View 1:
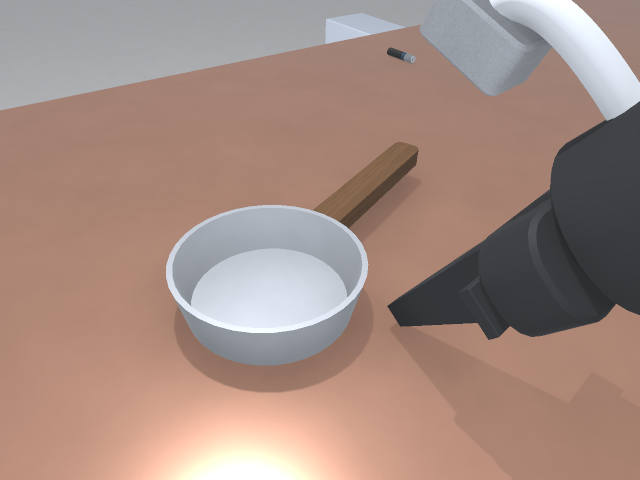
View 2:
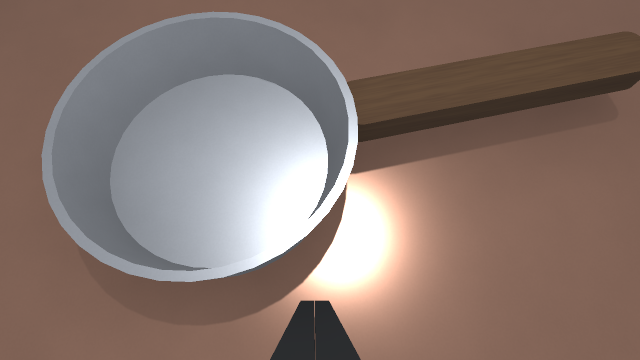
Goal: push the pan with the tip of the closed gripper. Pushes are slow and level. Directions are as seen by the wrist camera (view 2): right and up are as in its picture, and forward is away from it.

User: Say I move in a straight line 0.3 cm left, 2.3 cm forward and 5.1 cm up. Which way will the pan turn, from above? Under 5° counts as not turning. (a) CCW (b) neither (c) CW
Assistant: a

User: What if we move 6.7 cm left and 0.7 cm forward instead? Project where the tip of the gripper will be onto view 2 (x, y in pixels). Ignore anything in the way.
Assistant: (140, 309)

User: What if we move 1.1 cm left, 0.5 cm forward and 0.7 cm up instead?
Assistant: (285, 291)
